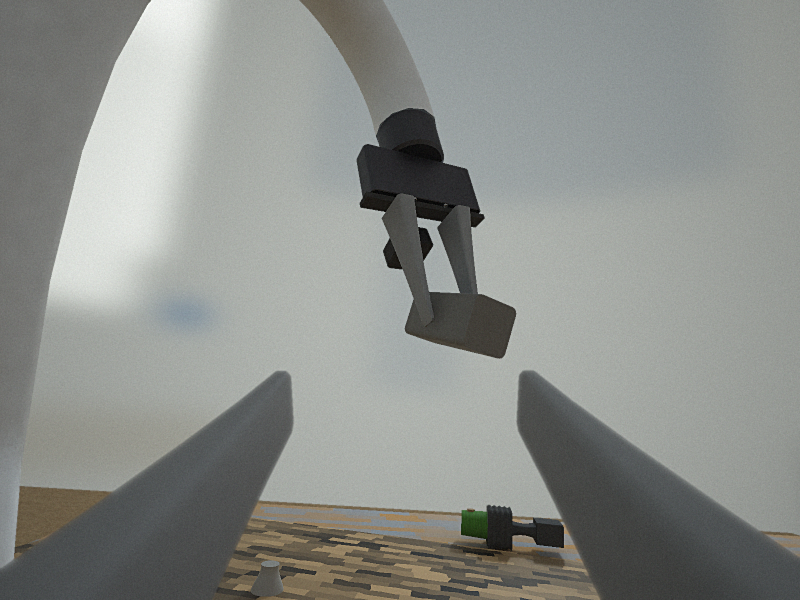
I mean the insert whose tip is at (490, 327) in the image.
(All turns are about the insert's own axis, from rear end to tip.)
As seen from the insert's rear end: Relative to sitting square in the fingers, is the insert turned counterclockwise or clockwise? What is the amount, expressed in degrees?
counterclockwise, 15°
